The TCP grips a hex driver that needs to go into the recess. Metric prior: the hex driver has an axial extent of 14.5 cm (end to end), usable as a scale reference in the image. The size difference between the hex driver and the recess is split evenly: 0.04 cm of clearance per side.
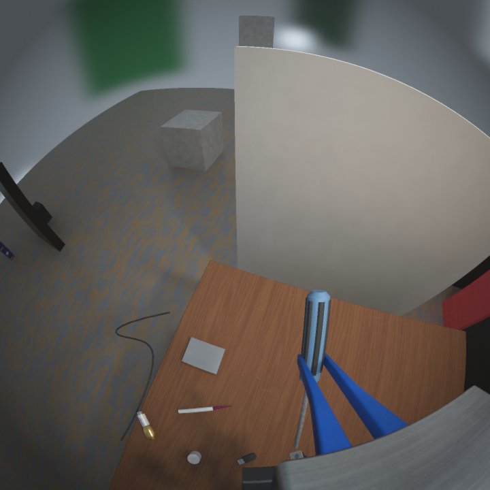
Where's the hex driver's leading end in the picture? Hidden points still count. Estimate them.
[295, 446]
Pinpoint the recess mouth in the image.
[296, 456]
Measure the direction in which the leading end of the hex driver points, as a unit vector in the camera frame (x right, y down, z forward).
[-0.01, 1.00, 0.01]
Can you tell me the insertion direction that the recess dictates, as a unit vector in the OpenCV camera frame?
[0.34, 0.86, 0.39]
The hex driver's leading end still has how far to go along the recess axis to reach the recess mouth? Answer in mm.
Hard to tell from nearly end-on: about 0 to 24 mm. A look from the side would settle it.
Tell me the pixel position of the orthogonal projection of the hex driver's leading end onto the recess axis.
[294, 454]
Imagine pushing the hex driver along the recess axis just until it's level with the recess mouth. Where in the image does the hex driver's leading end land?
[297, 448]
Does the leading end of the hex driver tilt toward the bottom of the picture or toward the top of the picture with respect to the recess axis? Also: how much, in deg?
Down, 23.5°
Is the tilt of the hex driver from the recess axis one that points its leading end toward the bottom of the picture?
Yes
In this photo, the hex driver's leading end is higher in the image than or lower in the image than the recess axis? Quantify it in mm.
Higher, 8 mm
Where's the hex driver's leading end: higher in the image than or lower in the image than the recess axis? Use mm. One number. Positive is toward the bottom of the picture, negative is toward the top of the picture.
-8
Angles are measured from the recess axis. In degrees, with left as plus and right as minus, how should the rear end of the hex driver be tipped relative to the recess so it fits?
+18.3°
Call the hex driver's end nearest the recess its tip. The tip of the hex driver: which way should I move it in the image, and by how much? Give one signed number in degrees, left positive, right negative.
-18.3°
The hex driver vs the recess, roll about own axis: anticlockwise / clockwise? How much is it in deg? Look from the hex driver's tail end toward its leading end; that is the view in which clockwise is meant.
Unclear from this view: somewhere between 1.0° clockwise and 58.0° anticlockwise. A closer look or another angle would help.
